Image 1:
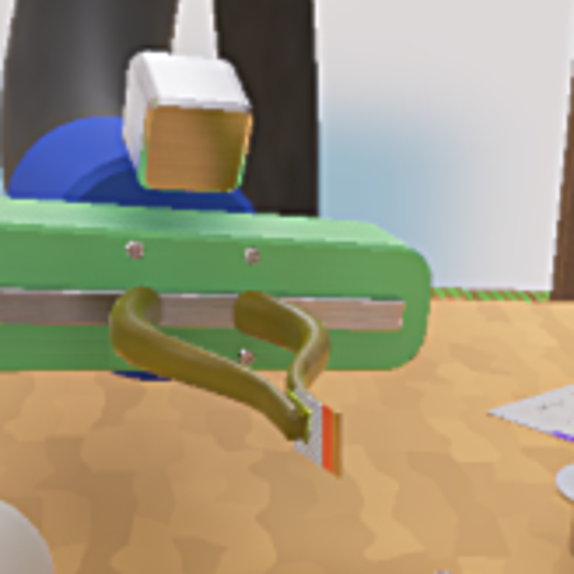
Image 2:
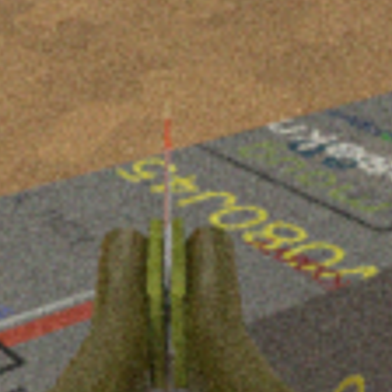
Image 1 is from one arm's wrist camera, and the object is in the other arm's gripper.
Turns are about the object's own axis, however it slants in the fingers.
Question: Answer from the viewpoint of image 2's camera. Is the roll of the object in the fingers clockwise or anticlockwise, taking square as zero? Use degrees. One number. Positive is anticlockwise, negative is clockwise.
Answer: -2
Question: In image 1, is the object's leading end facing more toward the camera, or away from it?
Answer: Toward
